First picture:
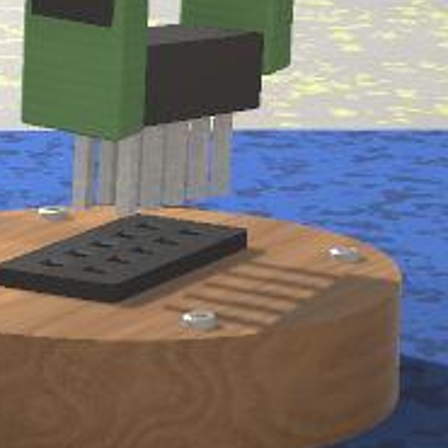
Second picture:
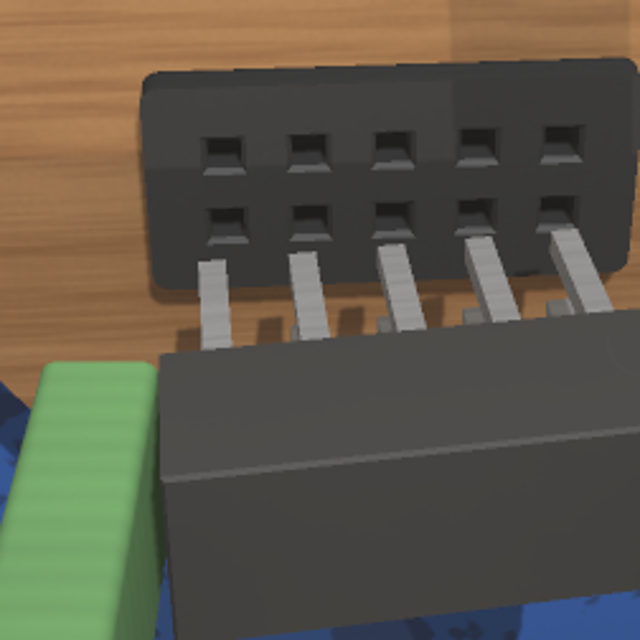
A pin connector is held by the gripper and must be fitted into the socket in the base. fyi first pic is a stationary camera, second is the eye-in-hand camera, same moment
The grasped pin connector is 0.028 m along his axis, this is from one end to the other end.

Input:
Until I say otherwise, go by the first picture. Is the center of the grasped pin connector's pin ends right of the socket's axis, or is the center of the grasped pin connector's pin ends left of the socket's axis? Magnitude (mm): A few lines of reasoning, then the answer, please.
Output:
Leading end at [152, 201], socket at [124, 246]
Gap along the axis ≈ 8.6 mm
Pushed straight in, it lands at [151, 252]
Its miss has a component of 26.6 px right
Scale that way ≈ 6.05 px/mm
Offset = 26.6 / 6.05 = 4.4 mm
Final answer: 4.4 mm right
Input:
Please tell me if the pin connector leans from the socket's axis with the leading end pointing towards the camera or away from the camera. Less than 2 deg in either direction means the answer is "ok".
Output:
towards
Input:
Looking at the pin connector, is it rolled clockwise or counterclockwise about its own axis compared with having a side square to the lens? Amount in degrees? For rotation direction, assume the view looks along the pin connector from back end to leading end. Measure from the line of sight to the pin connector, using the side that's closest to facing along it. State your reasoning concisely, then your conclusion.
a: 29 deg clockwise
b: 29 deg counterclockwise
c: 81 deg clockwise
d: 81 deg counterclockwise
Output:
Across its leading end, its midline runs from [124, 197] to [179, 205]
Square to the camera, that would run from [120, 199] to [183, 203]
So it's rolled about 29° clockwise
Final answer: a
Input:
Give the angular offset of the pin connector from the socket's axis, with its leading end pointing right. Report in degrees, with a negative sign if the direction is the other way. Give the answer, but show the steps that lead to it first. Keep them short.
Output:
Leading end at [152, 201]
20 mm back along its center line: [158, 80]
If it were straight, that would be at [154, 81]
The difference has a component of 4.8 px right
At about 6.12 px/mm, that's 4.8 / 6.12 = 0.8 mm
Its back end leans asin(0.8 / 20) = 2° that way, so its leading end points left
Final answer: -2
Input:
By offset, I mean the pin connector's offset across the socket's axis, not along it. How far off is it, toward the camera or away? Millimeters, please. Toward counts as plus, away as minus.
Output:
+3.5 mm
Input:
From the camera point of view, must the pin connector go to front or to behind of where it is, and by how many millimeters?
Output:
To behind, 3.5 mm
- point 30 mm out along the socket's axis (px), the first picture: [127, 68]
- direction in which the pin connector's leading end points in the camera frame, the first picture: [-0.06, 0.99, 0.10]
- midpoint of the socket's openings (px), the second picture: [393, 185]
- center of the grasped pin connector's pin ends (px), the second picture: [390, 291]
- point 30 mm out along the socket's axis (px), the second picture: [425, 417]
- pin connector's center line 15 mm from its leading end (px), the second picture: [419, 410]
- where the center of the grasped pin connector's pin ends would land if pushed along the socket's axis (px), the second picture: [383, 233]
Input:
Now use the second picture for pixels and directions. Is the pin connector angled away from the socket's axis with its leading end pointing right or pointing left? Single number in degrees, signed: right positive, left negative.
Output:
-4
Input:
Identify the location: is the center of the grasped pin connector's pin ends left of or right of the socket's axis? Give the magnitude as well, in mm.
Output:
1.6 mm left
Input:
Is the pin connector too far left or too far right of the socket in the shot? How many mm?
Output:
Left, 1.6 mm
